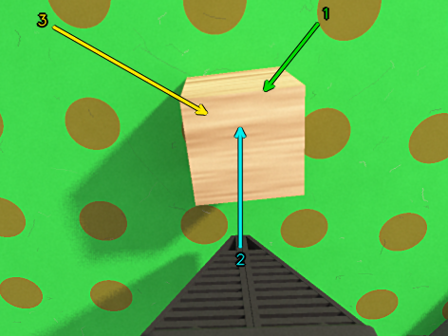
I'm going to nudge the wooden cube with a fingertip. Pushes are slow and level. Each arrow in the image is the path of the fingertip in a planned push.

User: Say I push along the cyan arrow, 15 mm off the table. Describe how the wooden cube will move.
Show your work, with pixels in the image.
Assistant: The push goes from [240, 246] to [240, 128].
In the image, it goes mostly up.
The center of mass is at [240, 131].
The push's line passes through the center of mass.
Pushing up, through the center of mass, slides it with almost no turn.
Answer: It slides along with almost no turn.
